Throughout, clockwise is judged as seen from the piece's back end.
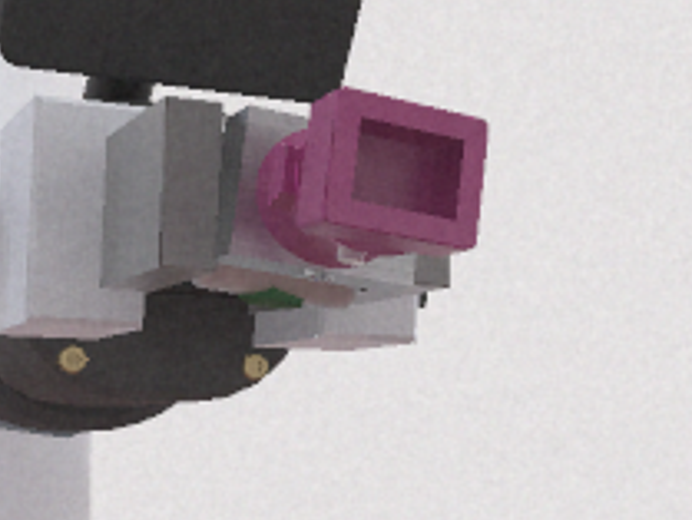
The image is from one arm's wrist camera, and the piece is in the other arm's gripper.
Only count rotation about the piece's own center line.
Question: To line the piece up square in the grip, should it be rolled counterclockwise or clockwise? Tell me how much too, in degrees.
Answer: 5.7° clockwise
